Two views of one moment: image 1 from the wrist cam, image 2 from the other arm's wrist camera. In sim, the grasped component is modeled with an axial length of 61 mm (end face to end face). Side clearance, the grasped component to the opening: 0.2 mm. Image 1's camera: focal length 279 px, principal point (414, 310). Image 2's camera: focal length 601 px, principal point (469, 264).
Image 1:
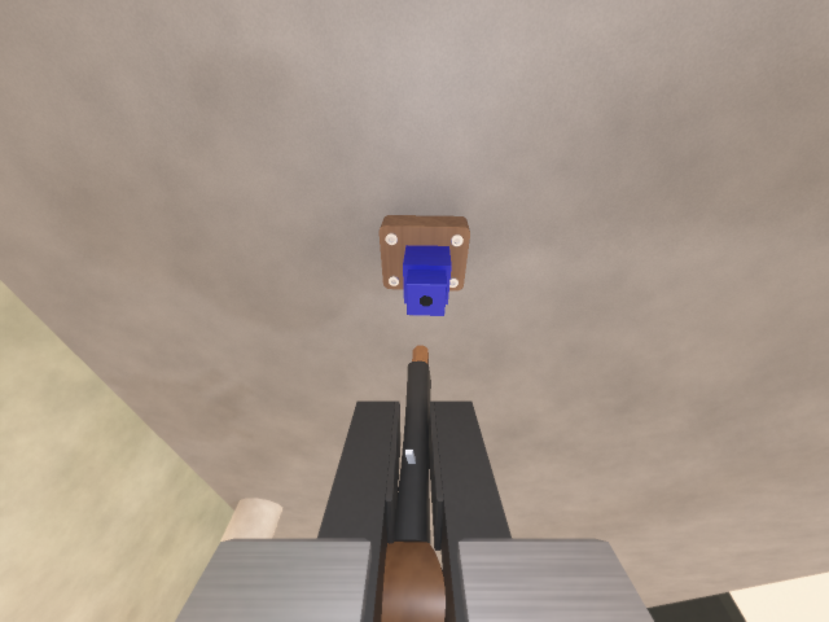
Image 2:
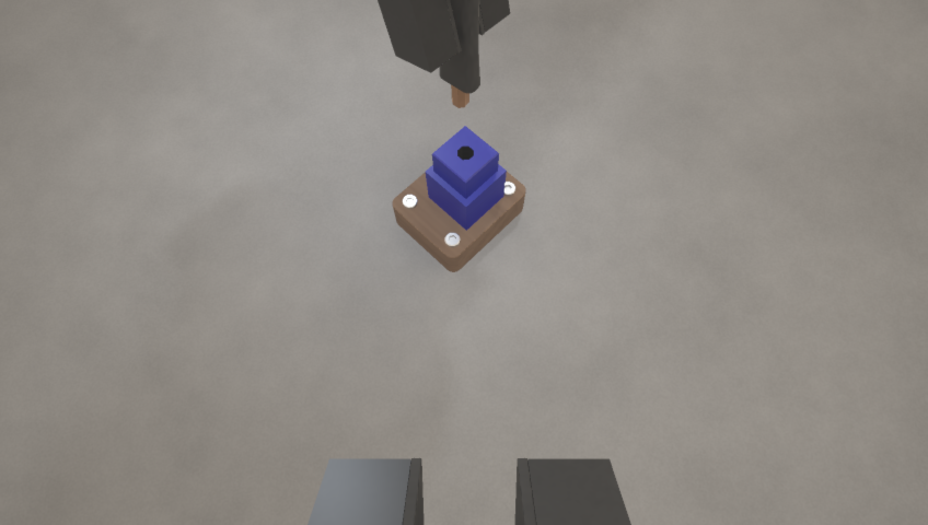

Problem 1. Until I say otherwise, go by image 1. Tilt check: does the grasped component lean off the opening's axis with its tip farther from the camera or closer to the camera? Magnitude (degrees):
0°

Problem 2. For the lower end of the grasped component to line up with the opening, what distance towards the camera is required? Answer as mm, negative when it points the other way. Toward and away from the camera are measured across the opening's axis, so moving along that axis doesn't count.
0

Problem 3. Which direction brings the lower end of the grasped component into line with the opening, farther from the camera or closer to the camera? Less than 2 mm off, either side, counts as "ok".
ok
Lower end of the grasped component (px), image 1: (420, 349)
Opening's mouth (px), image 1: (426, 301)
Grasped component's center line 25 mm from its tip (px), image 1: (417, 426)
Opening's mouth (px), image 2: (465, 153)
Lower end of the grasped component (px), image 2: (460, 102)
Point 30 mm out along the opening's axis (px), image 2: (464, 90)
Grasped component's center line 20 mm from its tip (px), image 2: (459, 49)
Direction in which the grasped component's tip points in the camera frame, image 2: [0.00, 0.39, 0.92]
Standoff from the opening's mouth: 26 mm
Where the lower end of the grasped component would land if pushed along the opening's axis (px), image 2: (461, 154)
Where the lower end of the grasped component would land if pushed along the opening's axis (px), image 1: (422, 300)

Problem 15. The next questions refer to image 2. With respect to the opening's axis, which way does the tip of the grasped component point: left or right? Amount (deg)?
0°

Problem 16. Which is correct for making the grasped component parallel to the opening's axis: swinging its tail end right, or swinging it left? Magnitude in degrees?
0°
